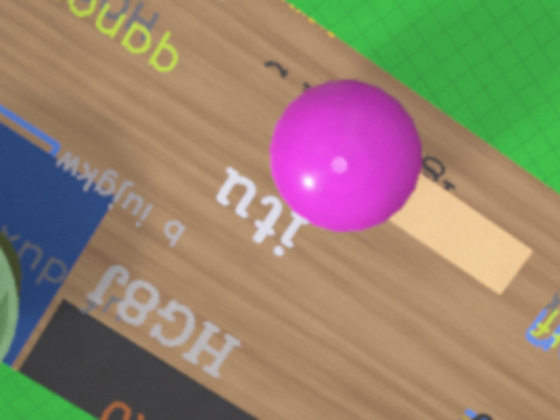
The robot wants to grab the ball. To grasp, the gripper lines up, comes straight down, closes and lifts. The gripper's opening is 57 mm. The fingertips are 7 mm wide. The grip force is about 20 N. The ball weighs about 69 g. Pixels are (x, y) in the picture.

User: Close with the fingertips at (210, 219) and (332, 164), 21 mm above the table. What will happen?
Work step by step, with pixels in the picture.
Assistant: Way in: a finger hits the ball at (324, 173).
Answer: A finger hits the ball on the way in.
